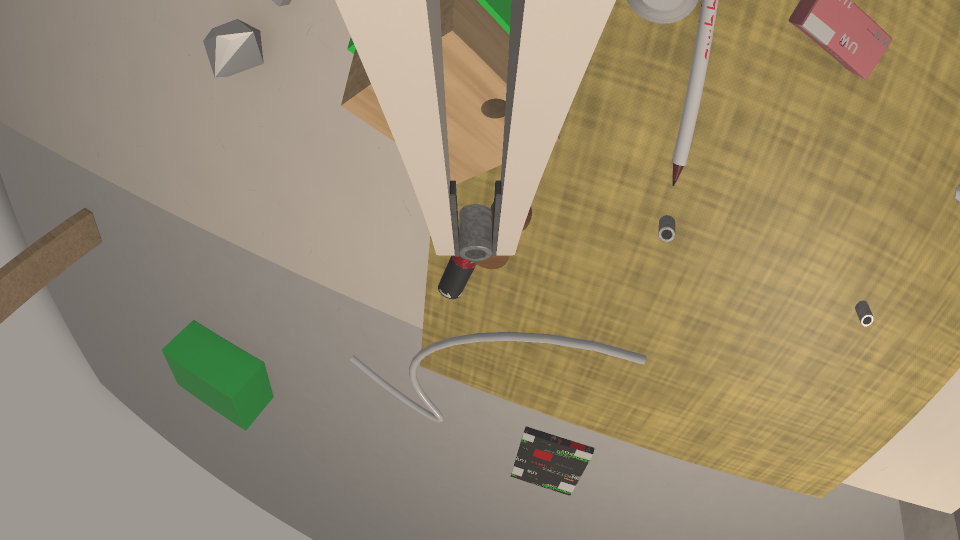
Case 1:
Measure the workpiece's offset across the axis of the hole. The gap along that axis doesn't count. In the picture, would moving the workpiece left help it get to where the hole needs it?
No
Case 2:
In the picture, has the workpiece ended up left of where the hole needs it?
Yes
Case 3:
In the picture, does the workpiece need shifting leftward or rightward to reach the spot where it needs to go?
It needs shifting rightward.
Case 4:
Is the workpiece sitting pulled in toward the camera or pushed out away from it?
Pulled in toward the camera, 8.9 mm.
